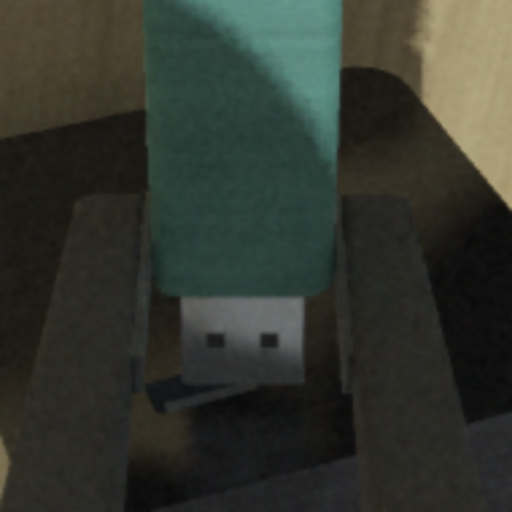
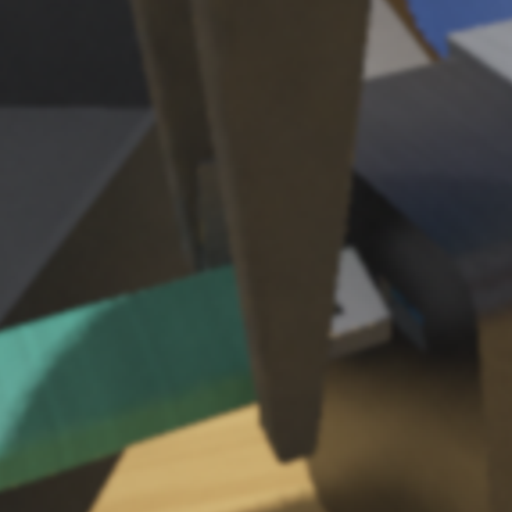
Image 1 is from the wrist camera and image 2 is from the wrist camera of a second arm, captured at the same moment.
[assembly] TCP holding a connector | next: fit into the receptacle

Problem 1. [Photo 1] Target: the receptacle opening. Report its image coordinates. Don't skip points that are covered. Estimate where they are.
(207, 384)
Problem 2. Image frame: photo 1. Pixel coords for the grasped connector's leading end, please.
(242, 371)
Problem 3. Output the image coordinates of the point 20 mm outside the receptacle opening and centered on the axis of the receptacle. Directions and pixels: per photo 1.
(200, 227)
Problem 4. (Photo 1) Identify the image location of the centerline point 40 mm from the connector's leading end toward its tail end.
(242, 13)
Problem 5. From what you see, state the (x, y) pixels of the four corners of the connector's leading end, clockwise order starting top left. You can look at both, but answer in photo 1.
(183, 357), (301, 357), (302, 385), (182, 385)
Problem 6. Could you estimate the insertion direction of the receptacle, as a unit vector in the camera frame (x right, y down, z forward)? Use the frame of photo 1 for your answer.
[0.02, 0.81, 0.58]
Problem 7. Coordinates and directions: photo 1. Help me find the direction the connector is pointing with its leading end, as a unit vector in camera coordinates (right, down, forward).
[0.00, 0.84, 0.54]
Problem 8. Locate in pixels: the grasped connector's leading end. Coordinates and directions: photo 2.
(371, 292)
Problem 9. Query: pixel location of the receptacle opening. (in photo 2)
(400, 312)
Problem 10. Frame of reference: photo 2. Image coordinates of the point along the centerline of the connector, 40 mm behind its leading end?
(38, 398)
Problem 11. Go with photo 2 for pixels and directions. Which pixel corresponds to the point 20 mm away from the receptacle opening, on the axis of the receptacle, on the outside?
(242, 360)
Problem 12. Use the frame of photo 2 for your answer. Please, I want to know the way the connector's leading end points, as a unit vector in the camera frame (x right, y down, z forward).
[0.88, -0.25, 0.39]
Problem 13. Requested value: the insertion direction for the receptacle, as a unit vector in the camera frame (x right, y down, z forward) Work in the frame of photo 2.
[0.87, -0.23, 0.44]
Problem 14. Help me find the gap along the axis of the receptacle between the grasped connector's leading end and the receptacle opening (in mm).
2.2 mm
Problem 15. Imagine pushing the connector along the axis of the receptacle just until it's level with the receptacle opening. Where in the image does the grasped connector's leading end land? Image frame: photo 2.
(388, 287)
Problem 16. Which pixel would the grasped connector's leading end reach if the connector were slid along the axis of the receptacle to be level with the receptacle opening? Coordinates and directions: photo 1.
(243, 388)
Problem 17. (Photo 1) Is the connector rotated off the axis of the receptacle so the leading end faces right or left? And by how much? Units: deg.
Left, 1 deg
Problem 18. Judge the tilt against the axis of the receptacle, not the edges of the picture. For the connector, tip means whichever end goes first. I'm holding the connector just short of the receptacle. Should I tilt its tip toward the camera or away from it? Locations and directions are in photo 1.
Away from the camera.
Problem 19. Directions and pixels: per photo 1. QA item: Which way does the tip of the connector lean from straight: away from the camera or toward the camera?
The tip leans 3° toward the camera.
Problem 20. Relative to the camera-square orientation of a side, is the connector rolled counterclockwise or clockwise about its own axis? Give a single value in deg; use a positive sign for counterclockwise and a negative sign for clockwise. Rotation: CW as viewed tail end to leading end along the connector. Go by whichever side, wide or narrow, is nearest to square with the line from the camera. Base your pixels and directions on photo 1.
0
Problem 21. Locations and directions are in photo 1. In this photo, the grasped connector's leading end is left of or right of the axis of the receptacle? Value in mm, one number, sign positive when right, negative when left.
3.6
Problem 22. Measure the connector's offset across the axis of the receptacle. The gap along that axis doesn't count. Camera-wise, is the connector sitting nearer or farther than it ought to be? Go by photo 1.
nearer
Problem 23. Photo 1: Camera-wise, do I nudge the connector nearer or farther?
farther
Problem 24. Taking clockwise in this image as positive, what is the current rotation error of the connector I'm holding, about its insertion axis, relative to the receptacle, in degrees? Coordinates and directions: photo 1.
+20°
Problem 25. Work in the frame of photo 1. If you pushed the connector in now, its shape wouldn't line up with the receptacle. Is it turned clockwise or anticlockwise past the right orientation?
It's turned clockwise past it.
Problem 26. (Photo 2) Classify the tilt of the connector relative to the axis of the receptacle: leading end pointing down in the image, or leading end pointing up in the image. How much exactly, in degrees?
Up, 1 deg
